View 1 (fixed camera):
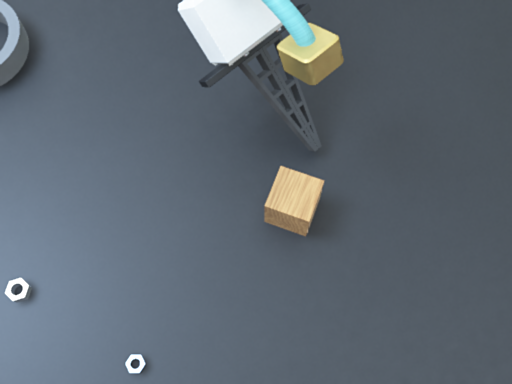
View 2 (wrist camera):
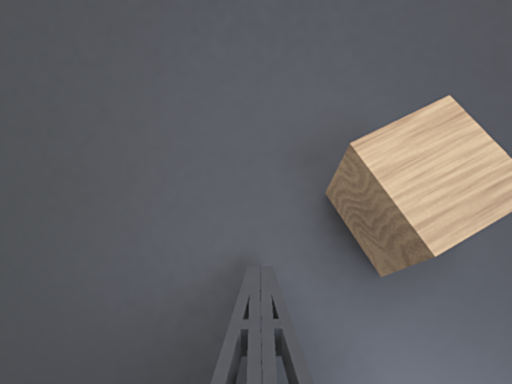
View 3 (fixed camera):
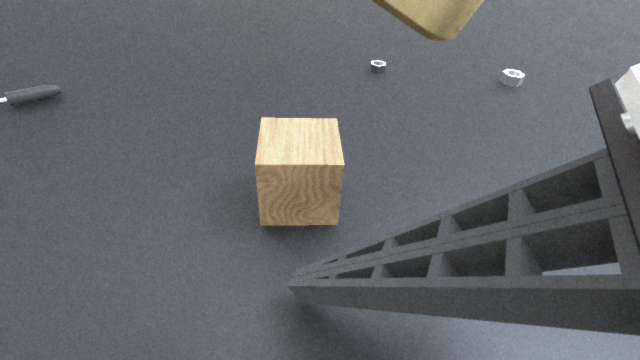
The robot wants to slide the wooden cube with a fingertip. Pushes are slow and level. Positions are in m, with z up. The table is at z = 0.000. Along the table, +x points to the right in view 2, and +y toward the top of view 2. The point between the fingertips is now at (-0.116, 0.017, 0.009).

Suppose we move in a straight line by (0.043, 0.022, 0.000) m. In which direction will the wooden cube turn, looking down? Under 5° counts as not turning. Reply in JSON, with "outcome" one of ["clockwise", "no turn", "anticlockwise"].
{"outcome": "no turn"}
